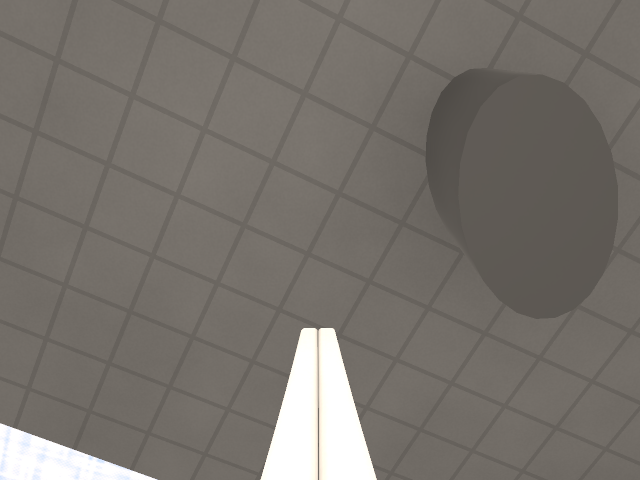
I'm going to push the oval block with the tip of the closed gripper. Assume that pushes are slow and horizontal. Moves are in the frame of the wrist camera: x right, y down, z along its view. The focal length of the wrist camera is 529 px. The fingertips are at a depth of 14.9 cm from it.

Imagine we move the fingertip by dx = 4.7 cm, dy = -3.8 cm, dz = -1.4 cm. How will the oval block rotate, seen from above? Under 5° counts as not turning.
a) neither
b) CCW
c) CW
a
